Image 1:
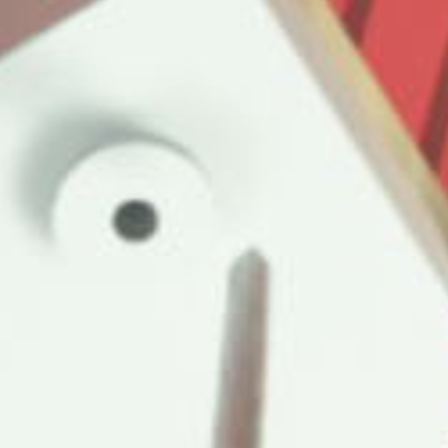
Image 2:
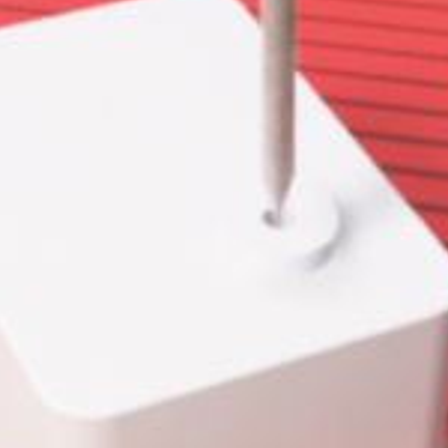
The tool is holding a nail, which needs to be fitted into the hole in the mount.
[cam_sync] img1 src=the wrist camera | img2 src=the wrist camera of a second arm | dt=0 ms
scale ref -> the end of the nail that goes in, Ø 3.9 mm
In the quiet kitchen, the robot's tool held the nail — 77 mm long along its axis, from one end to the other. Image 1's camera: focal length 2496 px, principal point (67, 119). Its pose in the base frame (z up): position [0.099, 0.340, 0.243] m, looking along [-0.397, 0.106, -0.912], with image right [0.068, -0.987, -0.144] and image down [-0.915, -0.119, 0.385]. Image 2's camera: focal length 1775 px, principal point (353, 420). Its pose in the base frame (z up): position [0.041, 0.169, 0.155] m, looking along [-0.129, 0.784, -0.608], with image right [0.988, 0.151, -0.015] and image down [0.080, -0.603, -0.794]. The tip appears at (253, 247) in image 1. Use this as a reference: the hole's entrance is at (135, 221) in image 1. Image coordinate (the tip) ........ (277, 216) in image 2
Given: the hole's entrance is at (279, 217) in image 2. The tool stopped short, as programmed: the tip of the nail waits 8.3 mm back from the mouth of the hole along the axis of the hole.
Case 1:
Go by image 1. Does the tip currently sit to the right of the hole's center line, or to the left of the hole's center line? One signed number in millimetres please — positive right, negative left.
10

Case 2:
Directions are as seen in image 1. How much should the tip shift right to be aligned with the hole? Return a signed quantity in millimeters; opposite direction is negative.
-10

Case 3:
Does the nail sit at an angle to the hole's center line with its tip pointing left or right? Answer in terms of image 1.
Right

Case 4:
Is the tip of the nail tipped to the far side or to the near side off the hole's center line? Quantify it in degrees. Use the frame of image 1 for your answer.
Near side, 1°

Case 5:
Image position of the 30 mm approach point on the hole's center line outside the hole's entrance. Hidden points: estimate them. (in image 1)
(141, 353)

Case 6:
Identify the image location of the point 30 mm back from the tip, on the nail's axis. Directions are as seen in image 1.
(240, 399)

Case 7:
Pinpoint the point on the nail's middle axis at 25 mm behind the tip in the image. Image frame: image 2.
(278, 23)

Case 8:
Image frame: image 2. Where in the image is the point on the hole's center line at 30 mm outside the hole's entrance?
(286, 10)

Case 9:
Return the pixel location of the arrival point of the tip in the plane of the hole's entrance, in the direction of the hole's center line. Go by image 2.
(275, 270)

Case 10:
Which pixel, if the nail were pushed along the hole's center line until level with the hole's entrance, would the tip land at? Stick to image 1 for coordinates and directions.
(247, 214)

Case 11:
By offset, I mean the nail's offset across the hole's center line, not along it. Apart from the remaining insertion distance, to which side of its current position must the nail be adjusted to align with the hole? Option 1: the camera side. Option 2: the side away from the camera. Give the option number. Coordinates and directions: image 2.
2

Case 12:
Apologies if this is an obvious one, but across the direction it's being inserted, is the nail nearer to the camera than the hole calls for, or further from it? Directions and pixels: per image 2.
nearer

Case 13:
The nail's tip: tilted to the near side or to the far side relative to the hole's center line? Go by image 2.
Near side

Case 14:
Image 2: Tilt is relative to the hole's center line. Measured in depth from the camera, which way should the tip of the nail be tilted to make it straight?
Away from the camera
